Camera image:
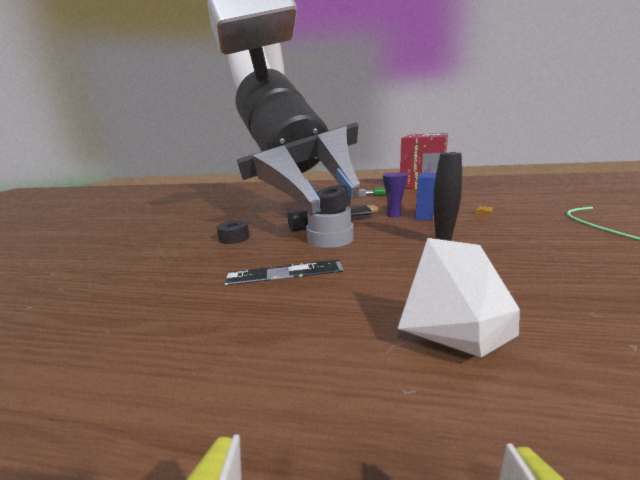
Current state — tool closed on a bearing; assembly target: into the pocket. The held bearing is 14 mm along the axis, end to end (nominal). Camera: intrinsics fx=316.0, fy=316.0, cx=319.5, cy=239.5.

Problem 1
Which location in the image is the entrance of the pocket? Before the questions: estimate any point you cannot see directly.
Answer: [328, 209]
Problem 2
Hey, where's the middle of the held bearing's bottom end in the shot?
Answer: [334, 206]
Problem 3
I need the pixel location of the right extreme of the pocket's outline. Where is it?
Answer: [345, 208]
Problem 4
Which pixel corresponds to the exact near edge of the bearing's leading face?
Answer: [334, 211]
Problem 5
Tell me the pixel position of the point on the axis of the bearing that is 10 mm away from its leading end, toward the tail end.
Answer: [331, 195]
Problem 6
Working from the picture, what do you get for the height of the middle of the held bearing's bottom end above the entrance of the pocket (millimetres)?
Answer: 3.7 mm
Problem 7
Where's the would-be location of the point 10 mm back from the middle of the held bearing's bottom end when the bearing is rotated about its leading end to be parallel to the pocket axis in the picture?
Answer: [333, 195]
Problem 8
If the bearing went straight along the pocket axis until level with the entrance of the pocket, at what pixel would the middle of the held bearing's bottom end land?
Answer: [334, 210]
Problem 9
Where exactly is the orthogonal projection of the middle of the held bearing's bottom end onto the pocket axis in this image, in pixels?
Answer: [328, 205]
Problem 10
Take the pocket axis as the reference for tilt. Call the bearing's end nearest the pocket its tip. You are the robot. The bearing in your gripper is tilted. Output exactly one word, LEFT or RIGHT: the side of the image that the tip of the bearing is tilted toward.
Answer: RIGHT
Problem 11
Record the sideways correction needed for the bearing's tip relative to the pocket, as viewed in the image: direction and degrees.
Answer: Left, 11°
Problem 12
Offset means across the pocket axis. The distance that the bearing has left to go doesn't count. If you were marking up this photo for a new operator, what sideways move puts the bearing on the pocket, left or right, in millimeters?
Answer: Left, 5.0 mm
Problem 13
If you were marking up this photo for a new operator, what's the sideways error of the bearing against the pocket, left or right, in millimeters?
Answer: Right, 5.0 mm
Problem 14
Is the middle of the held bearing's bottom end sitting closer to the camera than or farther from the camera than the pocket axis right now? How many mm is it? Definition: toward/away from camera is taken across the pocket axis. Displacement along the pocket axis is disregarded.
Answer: Hard to tell from this view: somewhere between 5.0 mm closer and 9.0 mm farther. A closer look or another angle would help.
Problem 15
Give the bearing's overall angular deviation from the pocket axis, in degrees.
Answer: 11 deg
